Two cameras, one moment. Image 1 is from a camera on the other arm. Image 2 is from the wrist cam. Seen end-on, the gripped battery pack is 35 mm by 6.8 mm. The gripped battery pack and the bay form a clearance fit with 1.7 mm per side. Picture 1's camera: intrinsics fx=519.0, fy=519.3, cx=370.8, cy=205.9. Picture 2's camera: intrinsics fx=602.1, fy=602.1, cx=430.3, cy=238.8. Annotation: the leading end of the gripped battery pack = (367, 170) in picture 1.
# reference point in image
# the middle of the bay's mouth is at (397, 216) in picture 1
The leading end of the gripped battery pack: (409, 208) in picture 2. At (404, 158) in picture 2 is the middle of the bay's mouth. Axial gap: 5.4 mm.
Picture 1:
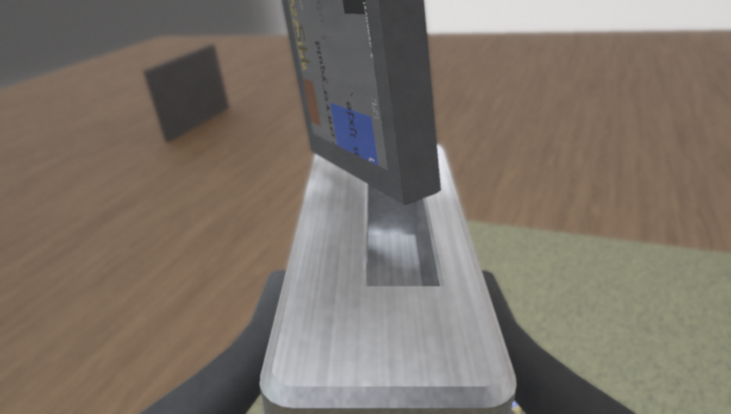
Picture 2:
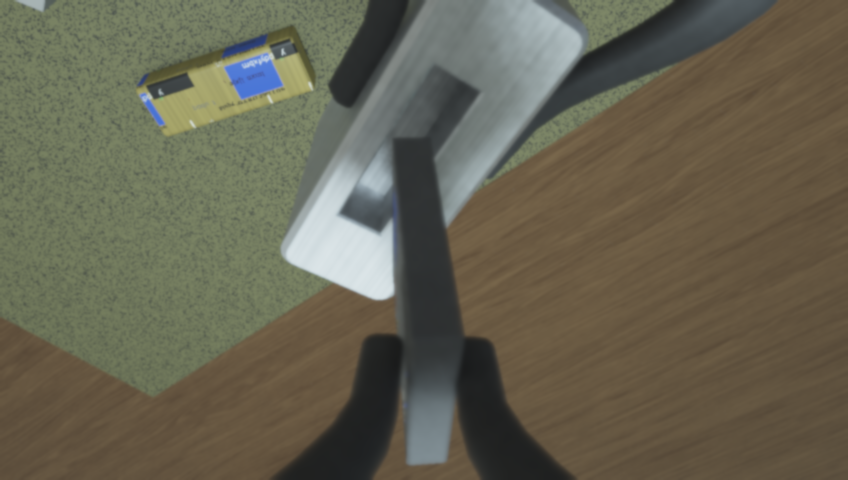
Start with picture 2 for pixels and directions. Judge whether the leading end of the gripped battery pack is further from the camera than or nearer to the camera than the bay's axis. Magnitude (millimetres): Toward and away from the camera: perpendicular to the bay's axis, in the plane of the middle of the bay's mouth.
further, 8 mm

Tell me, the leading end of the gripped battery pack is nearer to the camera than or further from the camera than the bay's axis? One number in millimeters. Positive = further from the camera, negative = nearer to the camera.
8

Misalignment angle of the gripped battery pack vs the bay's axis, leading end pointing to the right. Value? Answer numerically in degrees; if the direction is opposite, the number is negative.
-5

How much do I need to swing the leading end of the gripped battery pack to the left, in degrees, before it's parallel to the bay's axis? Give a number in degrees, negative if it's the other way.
-5

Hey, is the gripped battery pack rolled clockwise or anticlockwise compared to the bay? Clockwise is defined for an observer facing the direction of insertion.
anticlockwise

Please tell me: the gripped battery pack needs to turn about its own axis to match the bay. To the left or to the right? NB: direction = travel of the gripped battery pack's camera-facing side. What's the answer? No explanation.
right

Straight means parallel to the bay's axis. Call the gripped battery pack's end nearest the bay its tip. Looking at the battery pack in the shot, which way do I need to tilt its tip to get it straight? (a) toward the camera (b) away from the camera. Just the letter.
b

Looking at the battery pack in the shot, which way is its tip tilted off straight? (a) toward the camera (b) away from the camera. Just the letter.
a

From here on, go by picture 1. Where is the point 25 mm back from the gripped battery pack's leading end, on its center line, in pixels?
(345, 23)

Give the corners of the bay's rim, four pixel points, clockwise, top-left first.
(367, 169), (418, 169), (440, 284), (366, 284)

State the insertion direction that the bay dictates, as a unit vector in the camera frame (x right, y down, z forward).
[0.00, 0.88, 0.47]

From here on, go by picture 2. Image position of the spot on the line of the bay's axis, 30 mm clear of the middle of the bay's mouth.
(400, 252)

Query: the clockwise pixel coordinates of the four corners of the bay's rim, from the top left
(434, 65), (481, 93), (380, 234), (338, 214)

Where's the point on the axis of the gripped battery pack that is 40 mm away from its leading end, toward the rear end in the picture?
(428, 381)

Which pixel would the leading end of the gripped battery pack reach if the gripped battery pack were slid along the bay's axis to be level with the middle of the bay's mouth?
(409, 193)

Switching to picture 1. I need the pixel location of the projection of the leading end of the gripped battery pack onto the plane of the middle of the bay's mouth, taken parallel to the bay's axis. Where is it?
(367, 197)
